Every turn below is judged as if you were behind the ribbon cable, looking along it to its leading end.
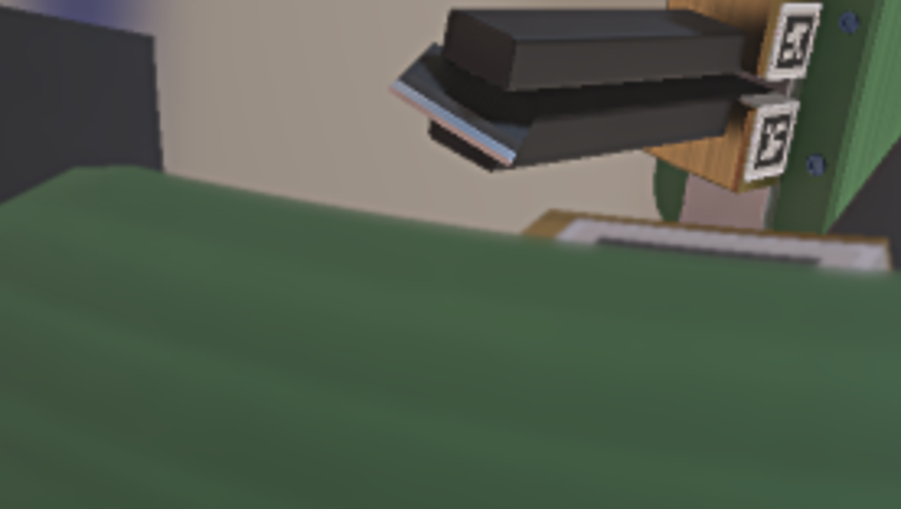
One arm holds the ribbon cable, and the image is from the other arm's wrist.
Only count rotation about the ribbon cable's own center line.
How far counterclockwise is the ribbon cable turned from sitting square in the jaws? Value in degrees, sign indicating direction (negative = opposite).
16
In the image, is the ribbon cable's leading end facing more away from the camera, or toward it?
Toward
